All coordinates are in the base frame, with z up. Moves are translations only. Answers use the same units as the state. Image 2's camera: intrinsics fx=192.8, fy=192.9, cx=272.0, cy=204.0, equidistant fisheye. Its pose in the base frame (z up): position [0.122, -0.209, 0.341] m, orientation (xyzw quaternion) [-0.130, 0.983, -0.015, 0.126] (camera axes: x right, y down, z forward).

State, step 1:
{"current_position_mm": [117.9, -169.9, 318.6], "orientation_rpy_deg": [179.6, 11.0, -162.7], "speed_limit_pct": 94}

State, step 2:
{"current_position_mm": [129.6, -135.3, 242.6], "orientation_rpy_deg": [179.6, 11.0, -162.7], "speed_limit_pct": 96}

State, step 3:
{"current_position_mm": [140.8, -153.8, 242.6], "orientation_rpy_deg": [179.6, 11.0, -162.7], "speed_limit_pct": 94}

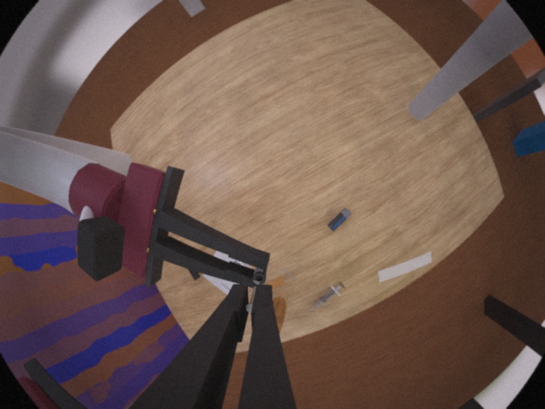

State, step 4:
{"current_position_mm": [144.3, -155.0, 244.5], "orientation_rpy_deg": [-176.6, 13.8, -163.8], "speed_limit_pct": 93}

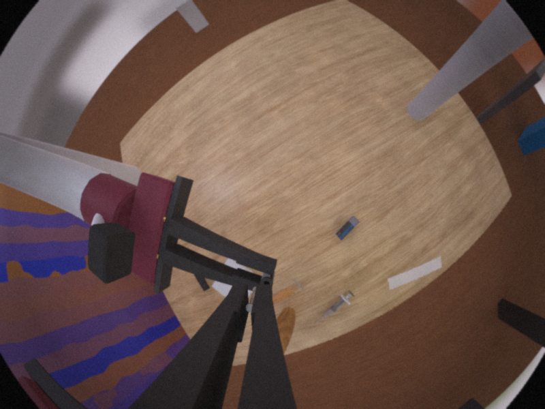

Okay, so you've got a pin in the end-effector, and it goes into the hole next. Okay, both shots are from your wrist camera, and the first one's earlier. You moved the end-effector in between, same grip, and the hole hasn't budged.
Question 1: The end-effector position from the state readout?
[144.3, -155.0, 244.5]
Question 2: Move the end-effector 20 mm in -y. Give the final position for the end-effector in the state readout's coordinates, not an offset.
[144.3, -175.0, 244.5]
